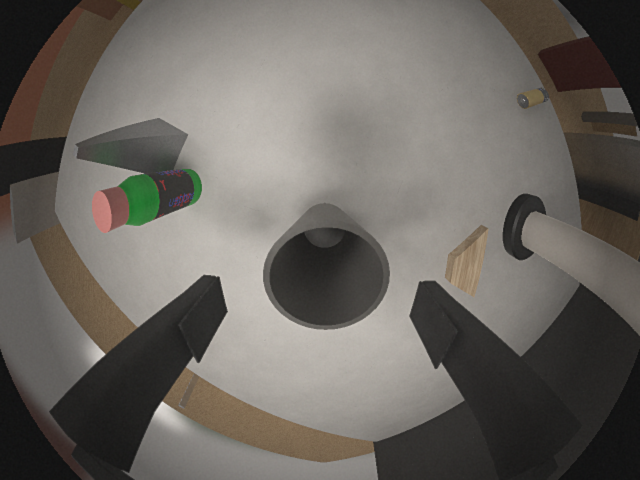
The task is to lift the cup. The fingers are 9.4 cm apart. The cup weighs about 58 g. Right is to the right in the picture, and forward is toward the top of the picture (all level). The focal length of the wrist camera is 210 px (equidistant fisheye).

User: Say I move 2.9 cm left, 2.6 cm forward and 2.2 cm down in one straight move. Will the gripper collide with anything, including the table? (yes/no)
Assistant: yes

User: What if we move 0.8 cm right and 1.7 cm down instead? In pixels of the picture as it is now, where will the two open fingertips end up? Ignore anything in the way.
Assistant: [247, 279] and [415, 281]

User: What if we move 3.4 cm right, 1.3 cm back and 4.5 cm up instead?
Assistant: [279, 399] and [500, 367]
